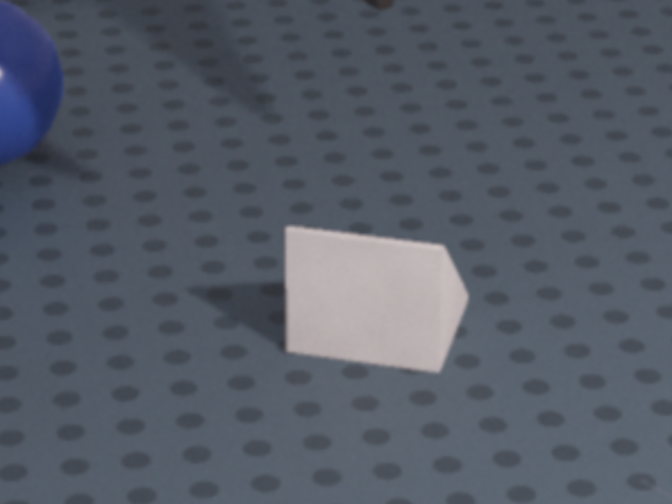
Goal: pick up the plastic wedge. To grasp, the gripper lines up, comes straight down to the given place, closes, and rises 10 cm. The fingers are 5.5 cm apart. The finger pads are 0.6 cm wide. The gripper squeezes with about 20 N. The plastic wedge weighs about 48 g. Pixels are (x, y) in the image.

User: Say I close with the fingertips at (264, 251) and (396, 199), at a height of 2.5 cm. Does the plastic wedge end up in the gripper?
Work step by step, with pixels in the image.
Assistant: Way in: clear.
Between the pads: nothing. They close 0.4 cm to the side of it.
Answer: No.
